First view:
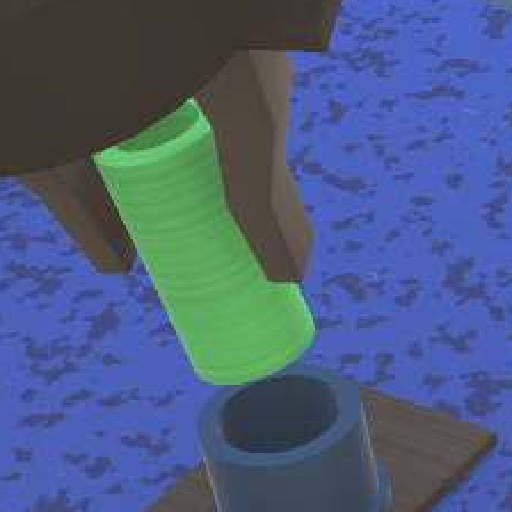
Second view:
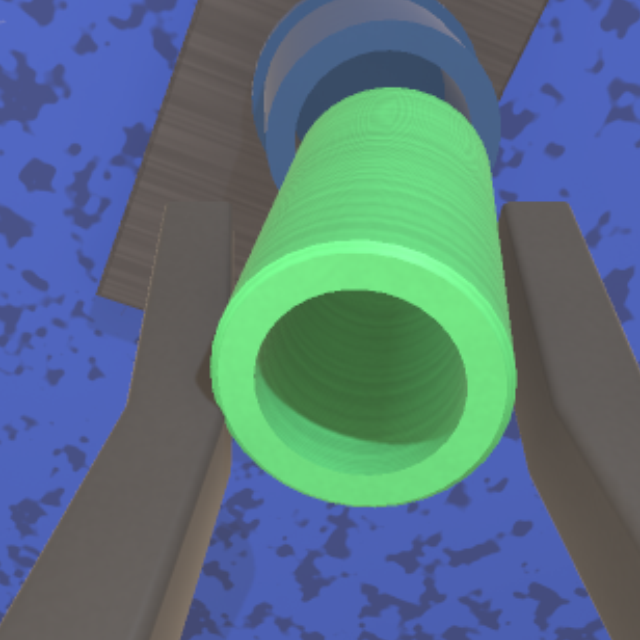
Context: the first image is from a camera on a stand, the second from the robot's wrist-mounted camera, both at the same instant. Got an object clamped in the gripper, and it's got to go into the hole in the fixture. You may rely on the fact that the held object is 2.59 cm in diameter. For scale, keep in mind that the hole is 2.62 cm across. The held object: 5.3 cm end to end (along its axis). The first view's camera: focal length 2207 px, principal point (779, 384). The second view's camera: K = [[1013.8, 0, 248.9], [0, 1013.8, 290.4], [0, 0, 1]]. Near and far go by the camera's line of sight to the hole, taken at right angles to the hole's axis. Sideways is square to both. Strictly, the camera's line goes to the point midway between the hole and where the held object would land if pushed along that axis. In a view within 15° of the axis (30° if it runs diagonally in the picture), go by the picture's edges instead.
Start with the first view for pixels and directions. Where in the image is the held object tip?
(254, 346)
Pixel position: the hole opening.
(278, 413)
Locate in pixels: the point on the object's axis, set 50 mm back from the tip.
(161, 141)
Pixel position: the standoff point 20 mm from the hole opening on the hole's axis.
(260, 338)
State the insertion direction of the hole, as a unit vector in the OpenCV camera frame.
[0.05, 0.78, 0.62]
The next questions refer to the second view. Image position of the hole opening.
(383, 139)
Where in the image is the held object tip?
(390, 185)
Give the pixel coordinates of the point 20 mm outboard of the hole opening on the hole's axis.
(401, 183)
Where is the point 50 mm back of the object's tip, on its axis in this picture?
(361, 366)
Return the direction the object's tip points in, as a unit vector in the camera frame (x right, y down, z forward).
[0.17, -0.41, 0.89]
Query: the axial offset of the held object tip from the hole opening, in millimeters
18.5 mm
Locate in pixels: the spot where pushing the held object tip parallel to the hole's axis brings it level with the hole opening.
(374, 143)
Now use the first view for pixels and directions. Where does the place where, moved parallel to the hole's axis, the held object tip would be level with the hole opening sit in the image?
(272, 415)
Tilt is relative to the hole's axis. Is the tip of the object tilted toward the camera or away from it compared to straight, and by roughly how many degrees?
Toward the camera, 5°
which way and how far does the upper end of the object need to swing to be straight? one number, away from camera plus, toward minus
-5°
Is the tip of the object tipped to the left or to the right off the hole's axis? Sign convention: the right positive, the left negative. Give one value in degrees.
9
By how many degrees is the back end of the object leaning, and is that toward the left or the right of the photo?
9°, toward the left.
